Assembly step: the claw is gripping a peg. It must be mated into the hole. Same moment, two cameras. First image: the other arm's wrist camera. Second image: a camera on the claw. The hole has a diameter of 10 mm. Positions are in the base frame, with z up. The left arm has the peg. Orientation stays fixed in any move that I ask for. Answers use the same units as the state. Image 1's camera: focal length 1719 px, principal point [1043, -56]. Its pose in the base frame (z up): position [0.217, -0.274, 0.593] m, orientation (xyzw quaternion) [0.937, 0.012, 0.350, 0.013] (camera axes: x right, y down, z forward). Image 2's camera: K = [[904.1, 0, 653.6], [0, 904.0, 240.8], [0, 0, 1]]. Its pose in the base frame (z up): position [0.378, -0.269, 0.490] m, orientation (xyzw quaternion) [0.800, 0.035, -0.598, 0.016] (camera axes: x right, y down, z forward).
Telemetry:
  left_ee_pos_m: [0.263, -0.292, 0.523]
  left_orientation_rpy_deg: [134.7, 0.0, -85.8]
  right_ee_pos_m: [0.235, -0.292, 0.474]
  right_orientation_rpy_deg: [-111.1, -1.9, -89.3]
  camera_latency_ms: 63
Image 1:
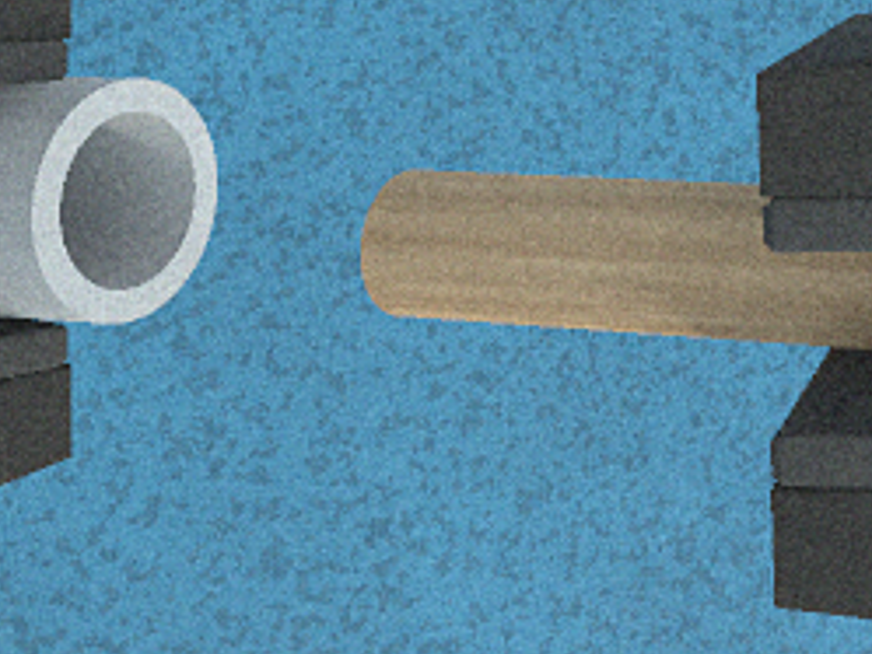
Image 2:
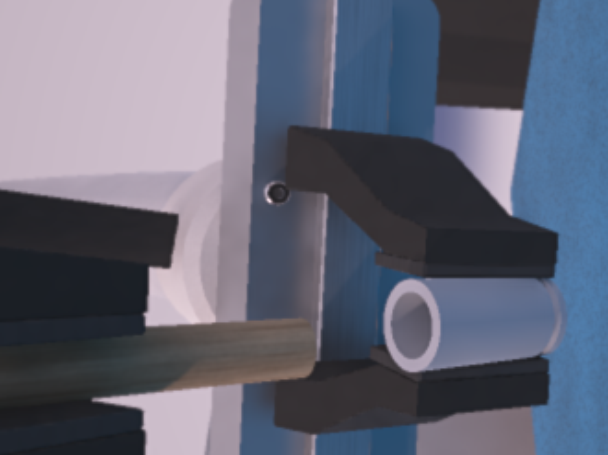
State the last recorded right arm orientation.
[-111.1, -1.9, -89.3]

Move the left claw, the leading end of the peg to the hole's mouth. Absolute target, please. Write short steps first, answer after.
Now at [0.263, -0.292, 0.523]
Move by [-0.010, 0.001, -0.014]
x: 0.263 - 0.010 = 0.253
y: -0.292 + 0.001 = -0.291
z: 0.523 - 0.014 = 0.509
=> [0.253, -0.291, 0.509]
